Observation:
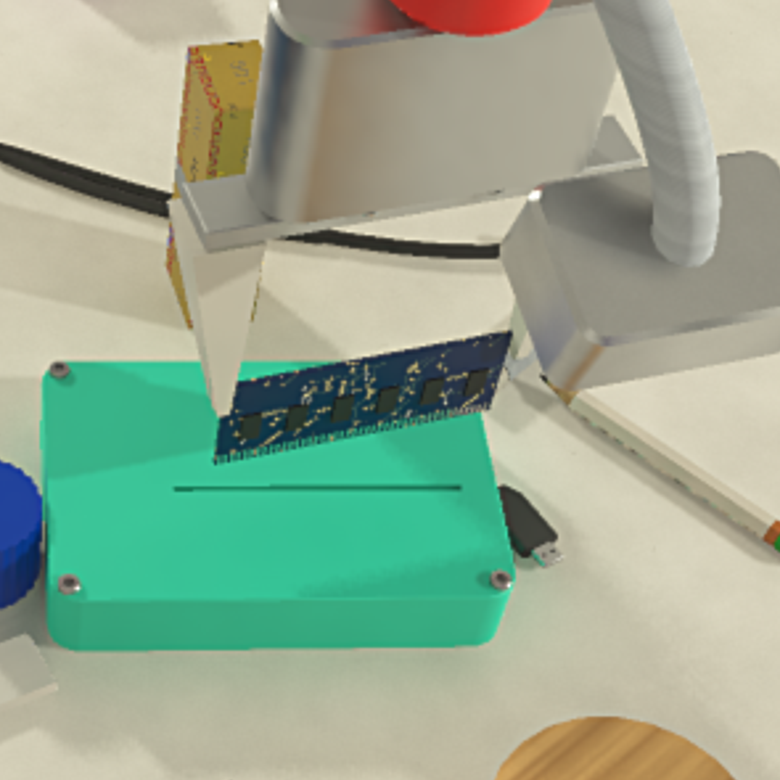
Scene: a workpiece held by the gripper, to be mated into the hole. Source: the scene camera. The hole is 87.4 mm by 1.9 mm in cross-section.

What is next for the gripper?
Turn the workpiece 14.1° clockwise, as seen from its top. Shift the workpiece 6.7 mm to the left and 6.4 mm nearer to the camera. Then push it straight in.

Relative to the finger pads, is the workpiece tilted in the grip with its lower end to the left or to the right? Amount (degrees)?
0.0°

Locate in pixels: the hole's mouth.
(318, 488)

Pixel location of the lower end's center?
(353, 435)

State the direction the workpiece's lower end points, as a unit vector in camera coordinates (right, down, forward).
[-0.08, 0.58, 0.81]

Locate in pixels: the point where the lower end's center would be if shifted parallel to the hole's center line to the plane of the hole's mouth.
(344, 477)

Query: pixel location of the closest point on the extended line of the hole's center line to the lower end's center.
(327, 446)
